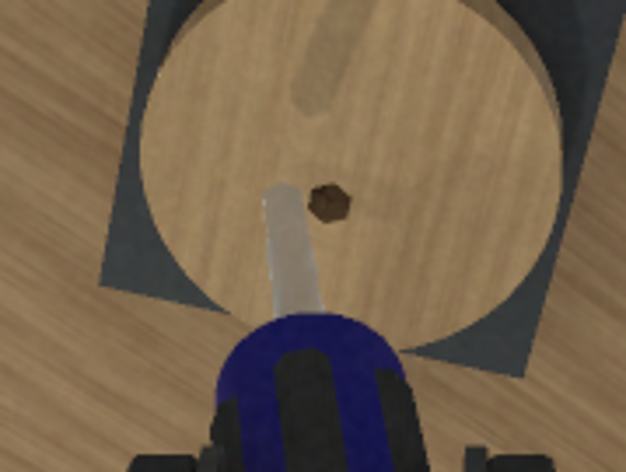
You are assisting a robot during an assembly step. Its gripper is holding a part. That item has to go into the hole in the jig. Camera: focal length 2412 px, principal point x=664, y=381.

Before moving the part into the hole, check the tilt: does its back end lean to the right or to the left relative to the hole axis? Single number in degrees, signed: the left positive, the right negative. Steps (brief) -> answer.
Tip at x=282, y=200
30 mm back along its center line: x=306, y=363
If it were straight, that would be at x=241, y=363
The difference has a component of 64.0 px to the right
At about 12.94 px/mm, that's 64.0 / 12.94 = 4.9 mm
Its back end leans asin(4.9 / 30) = 9° that way, so its tip points to the left
=> -9

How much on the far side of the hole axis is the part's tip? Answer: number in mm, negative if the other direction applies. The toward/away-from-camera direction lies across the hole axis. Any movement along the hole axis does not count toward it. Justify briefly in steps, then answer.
Tip at x=282, y=200, hole at x=329, y=203
Gap along the axis ≈ 6.3 mm
Pushed straight in, it lands at x=289, y=170
Its miss has a component of 22.5 px nearer to the camera
Scale that way ≈ 9.86 px/mm
Offset = 22.5 / 9.86 = 2.3 mm
=> -2.3

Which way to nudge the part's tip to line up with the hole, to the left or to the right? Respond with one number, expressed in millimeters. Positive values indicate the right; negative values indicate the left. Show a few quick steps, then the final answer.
Tip at x=282, y=200, hole at x=329, y=203
Gap along the axis ≈ 6.3 mm
Pushed straight in, it lands at x=289, y=170
Its miss has a component of 46.4 px to the left
Scale that way ≈ 11.06 px/mm
Offset = 46.4 / 11.06 = 4.2 mm
=> 4.2

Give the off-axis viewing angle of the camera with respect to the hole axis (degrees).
26°

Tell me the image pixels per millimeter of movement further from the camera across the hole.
9.8

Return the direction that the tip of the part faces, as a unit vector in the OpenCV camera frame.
[-0.20, -0.49, 0.85]
